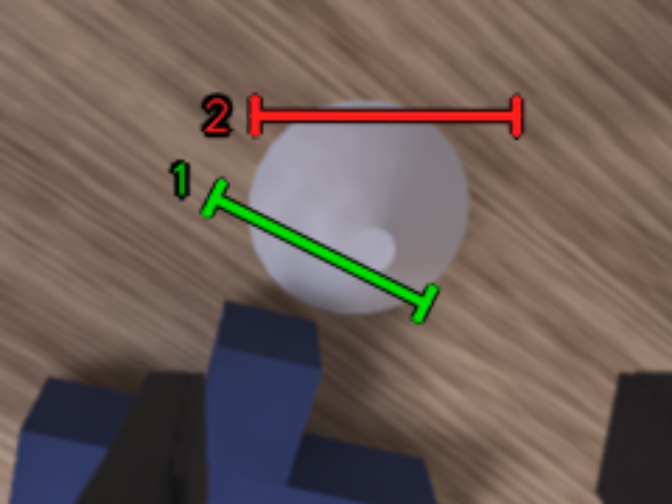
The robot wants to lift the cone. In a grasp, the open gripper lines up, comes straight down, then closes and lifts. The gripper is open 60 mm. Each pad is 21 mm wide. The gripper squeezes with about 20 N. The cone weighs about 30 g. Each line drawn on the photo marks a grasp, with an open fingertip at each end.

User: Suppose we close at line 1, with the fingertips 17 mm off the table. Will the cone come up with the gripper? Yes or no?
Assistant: No
